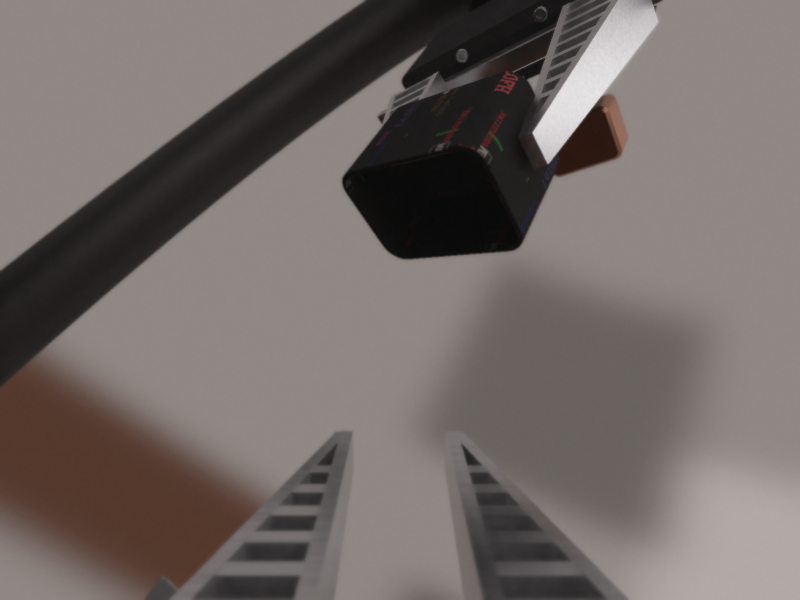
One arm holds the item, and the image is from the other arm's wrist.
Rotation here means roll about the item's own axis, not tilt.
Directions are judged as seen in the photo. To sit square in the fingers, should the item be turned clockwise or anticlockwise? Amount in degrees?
anticlockwise, 4.1 degrees

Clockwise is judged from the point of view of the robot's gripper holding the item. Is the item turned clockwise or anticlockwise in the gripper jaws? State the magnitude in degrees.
anticlockwise, 4.1 degrees

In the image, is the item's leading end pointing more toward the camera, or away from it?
toward
